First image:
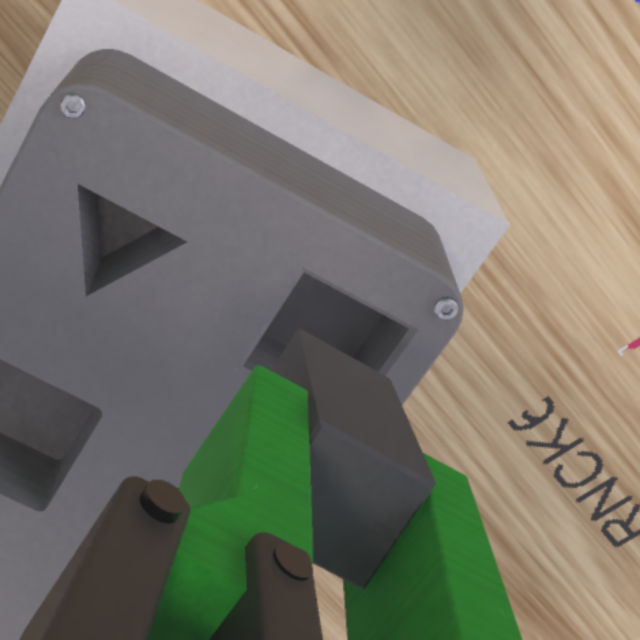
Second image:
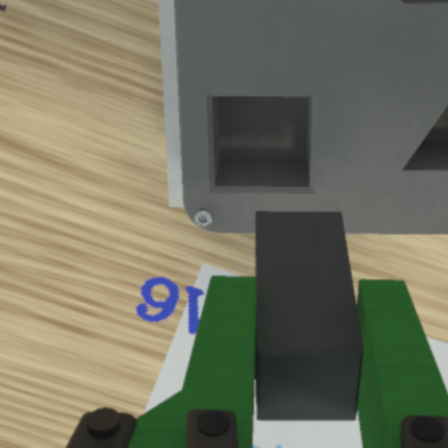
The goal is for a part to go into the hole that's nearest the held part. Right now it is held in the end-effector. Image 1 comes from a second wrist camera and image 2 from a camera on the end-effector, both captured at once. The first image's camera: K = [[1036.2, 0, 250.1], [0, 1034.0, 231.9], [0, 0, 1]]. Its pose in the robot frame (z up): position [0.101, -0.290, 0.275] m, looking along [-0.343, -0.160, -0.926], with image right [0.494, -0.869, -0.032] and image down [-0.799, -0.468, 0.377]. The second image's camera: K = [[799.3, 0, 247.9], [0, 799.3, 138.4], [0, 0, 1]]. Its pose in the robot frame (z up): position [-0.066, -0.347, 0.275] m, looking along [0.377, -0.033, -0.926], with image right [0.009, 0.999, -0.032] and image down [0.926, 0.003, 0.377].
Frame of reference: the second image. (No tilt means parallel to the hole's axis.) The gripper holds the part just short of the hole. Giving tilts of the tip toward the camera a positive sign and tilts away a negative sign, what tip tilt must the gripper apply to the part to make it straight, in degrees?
-10°

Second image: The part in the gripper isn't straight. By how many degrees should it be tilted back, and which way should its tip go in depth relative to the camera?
10°, tip away from the camera

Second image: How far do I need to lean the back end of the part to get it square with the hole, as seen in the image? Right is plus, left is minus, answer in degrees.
-2°

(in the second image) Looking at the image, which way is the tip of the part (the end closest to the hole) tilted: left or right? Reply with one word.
left

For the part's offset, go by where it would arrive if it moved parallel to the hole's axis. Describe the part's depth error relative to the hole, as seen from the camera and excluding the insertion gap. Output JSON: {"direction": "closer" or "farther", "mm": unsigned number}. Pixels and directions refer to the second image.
{"direction": "farther", "mm": 8.3}

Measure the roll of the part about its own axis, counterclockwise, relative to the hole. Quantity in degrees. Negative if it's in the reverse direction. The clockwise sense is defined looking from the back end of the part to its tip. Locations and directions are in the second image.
-1
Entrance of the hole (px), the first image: (325, 350)
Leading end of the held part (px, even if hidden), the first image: (316, 396)
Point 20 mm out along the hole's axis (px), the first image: (328, 400)
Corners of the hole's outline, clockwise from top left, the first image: (304, 274), (410, 331), (345, 421), (242, 369)
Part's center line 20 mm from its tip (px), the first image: (327, 444)
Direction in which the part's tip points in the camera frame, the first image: [-0.03, -0.22, 0.98]
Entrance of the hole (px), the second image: (262, 144)
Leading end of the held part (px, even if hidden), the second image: (296, 242)
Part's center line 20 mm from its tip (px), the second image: (301, 306)
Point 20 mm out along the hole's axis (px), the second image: (260, 176)
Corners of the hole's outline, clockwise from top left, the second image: (211, 98), (312, 98), (310, 189), (214, 188)
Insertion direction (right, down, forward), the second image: [0.03, -0.38, 0.93]
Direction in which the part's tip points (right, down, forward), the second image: [0.00, -0.53, 0.85]
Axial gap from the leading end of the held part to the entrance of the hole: 37.0 mm
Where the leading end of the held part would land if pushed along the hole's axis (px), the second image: (293, 173)
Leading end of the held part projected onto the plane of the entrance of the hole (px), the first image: (311, 302)

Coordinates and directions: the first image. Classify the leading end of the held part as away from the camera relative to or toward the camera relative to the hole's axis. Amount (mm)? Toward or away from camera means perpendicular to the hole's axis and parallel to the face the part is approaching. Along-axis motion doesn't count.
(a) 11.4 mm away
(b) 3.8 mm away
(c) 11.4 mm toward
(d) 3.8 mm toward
c

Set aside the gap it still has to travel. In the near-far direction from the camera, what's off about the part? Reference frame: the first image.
It's too near the camera.
